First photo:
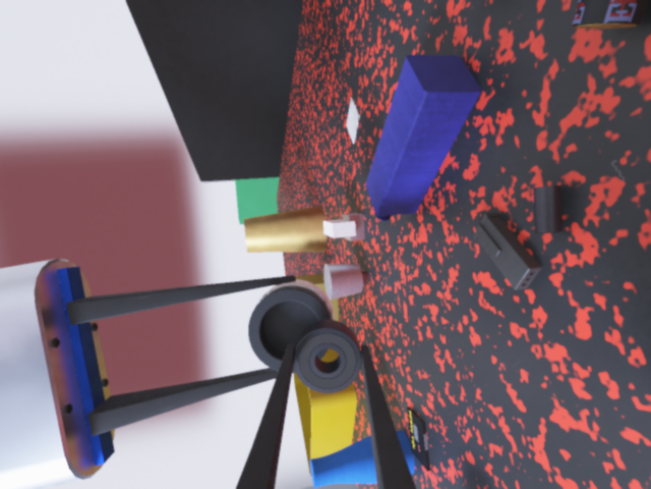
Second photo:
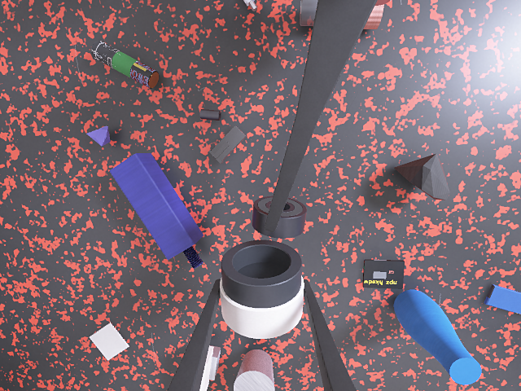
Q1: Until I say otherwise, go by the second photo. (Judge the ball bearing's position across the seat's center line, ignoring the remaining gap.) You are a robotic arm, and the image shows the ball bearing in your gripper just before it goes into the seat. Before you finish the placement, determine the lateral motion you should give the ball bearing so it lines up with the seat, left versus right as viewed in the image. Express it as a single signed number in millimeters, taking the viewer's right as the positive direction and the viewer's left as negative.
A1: -9 mm

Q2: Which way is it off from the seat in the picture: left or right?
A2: Right

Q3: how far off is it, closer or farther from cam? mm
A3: farther, 19 mm

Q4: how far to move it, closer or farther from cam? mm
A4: closer, 19 mm

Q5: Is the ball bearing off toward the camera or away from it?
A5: away

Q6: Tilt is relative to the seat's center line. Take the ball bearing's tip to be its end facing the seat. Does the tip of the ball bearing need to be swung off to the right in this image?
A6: Yes.

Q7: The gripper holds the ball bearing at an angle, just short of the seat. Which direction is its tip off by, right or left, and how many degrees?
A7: Left, 5.2 degrees

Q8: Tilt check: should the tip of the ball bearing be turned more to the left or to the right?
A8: right
